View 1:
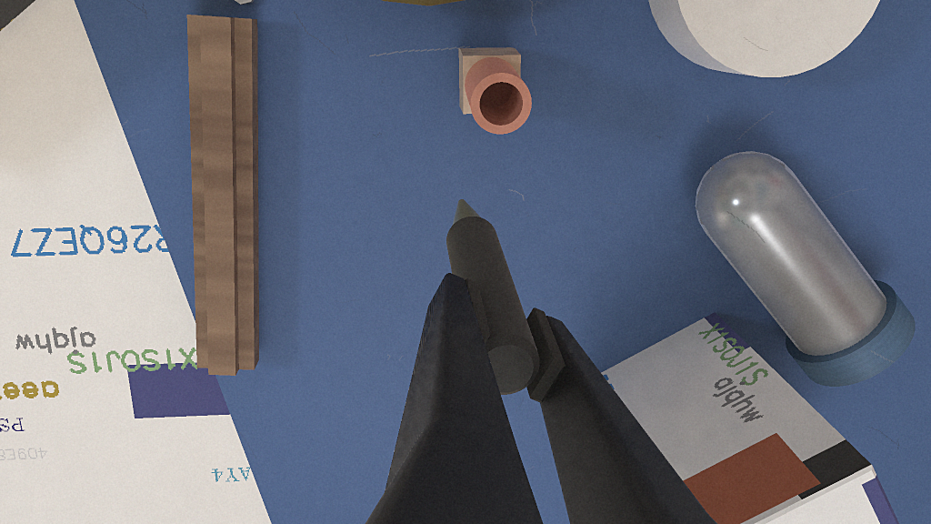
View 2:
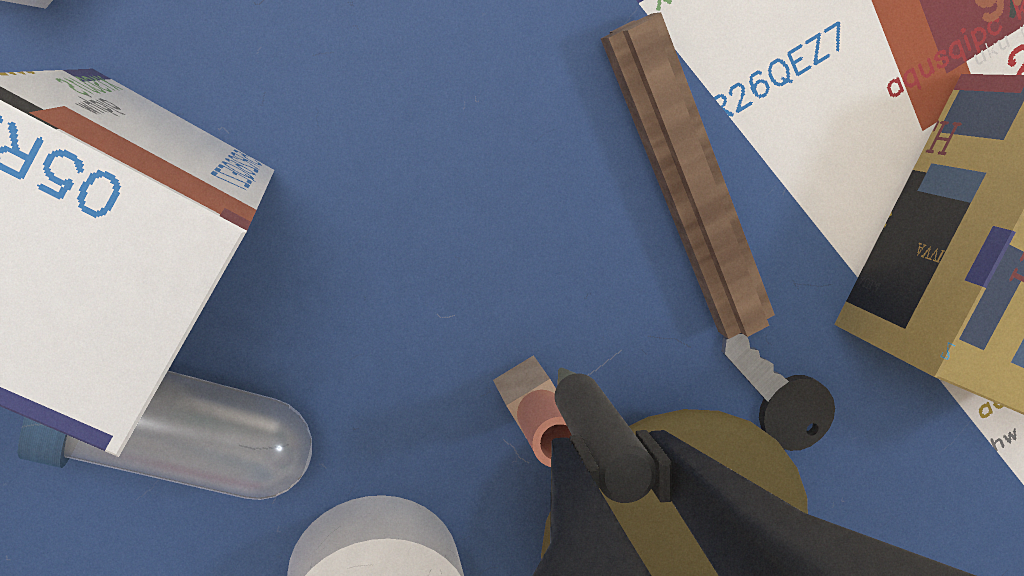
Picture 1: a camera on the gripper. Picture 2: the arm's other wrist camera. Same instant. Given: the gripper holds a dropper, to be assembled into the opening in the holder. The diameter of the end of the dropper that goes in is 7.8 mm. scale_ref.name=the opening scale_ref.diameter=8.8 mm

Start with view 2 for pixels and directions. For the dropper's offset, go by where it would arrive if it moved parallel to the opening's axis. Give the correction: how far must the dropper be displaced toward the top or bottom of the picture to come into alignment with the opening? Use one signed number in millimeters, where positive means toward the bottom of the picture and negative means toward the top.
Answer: +19.7 mm
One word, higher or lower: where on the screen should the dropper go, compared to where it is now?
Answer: lower
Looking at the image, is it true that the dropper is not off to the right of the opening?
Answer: Yes
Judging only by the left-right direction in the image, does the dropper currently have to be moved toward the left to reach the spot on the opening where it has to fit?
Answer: No
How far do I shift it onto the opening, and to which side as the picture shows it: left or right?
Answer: 1.5 mm to the right
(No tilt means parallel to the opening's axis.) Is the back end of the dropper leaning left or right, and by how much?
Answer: Left, 3°
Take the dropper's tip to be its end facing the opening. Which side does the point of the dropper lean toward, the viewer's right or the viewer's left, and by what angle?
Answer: The viewer's right, 3°
